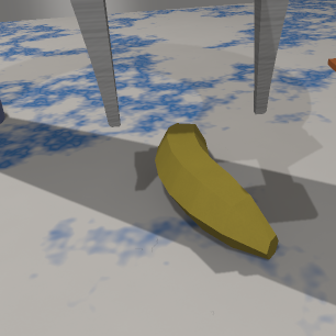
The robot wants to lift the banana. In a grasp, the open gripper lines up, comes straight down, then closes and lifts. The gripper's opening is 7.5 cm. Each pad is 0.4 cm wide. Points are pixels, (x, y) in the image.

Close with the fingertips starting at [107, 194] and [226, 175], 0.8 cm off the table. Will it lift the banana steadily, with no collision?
Yes.
